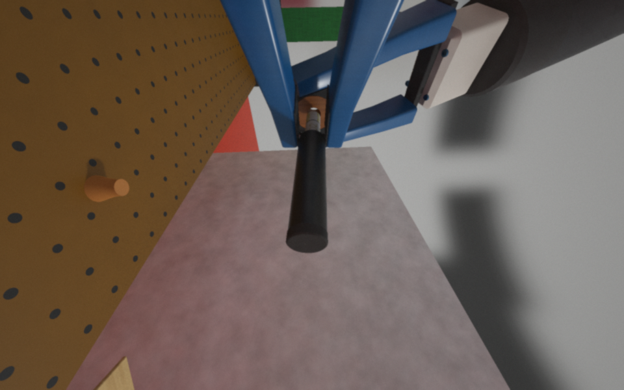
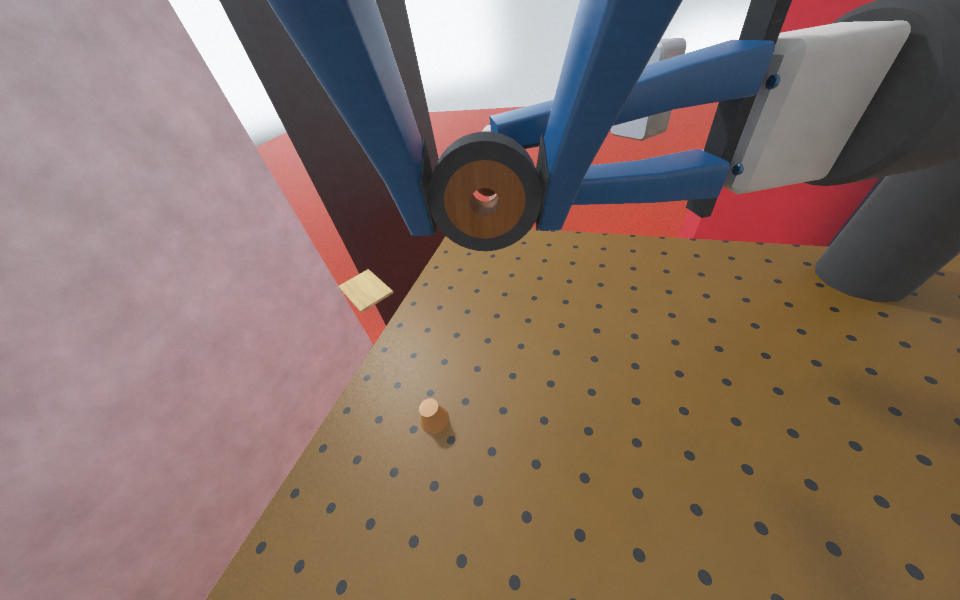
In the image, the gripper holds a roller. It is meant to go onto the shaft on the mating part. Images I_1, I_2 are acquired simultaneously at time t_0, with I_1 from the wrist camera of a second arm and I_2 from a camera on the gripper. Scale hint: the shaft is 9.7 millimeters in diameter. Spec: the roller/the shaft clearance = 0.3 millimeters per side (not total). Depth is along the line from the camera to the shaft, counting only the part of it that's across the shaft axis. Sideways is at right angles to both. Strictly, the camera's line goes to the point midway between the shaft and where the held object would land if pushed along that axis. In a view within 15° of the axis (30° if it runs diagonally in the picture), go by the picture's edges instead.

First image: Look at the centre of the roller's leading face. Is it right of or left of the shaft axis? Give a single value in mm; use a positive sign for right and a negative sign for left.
0.2
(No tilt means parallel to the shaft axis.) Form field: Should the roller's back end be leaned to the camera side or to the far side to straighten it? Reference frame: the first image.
The back end should be leaned 8.3° to the far side.
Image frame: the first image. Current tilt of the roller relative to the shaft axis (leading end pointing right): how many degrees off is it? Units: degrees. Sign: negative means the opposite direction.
1.0
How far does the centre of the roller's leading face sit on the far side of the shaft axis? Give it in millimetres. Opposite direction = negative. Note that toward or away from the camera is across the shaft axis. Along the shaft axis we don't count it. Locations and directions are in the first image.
0.0
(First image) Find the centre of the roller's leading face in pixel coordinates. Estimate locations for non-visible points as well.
(313, 114)
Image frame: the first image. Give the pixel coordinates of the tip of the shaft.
(313, 116)
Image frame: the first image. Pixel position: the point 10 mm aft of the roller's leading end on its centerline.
(313, 105)
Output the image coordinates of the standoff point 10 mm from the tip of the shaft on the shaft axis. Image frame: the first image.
(313, 109)
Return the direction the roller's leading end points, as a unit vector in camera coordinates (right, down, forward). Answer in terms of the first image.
[-0.02, 0.84, -0.54]
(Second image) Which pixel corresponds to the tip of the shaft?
(486, 186)
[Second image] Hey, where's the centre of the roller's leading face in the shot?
(485, 188)
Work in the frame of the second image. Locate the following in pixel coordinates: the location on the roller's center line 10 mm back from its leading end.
(484, 199)
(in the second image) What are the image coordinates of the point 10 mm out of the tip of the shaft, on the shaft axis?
(482, 196)
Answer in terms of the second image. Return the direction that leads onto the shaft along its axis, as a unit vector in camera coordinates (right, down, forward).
[0.17, -0.64, 0.75]
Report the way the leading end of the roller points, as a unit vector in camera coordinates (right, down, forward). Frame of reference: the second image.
[0.03, -0.65, 0.76]
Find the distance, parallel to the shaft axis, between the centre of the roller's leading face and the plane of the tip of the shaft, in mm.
3.2 mm
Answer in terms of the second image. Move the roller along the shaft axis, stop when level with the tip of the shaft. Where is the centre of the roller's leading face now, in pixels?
(486, 185)
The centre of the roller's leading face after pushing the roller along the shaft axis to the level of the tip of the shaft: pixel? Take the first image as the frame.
(313, 116)
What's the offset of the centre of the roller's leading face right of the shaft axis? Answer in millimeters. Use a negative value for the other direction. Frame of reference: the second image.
-0.1
